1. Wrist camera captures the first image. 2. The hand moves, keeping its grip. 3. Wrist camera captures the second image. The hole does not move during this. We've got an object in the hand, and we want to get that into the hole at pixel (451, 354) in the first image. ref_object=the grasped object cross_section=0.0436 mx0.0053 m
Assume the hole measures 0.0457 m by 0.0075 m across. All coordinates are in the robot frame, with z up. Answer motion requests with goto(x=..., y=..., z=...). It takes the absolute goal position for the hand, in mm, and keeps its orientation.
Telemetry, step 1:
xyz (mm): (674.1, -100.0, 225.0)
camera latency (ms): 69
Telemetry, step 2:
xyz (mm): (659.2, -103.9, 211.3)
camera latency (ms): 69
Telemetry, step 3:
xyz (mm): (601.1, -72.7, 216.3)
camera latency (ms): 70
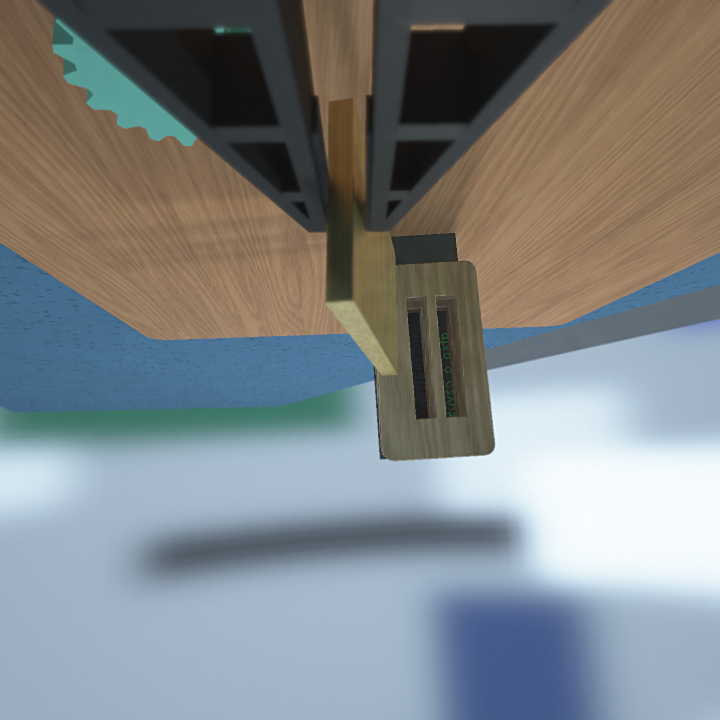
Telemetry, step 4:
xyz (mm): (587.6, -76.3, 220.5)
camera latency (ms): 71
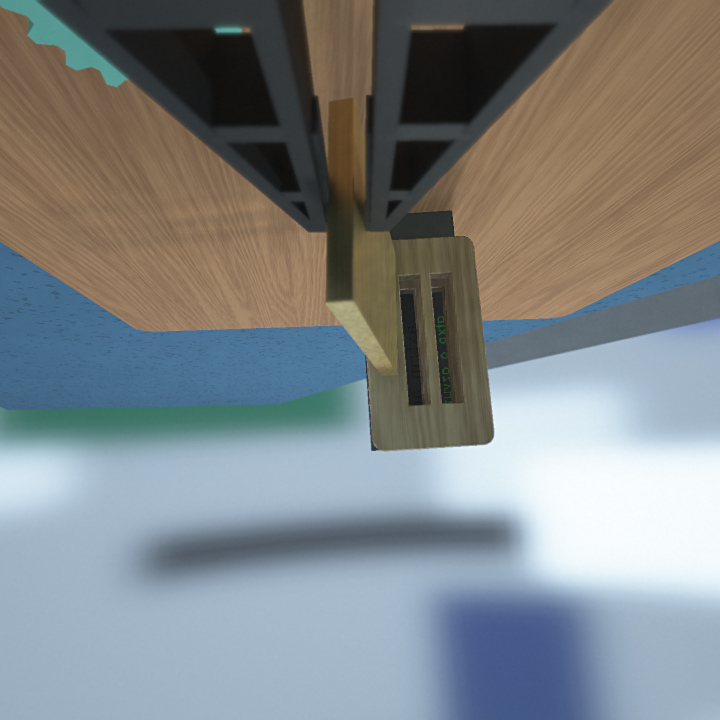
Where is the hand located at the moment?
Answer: (587.6, -76.3, 220.5)
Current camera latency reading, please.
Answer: 71 ms
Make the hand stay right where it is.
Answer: goto(x=587.6, y=-76.3, z=220.5)
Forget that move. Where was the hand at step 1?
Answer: (674.1, -100.0, 225.0)
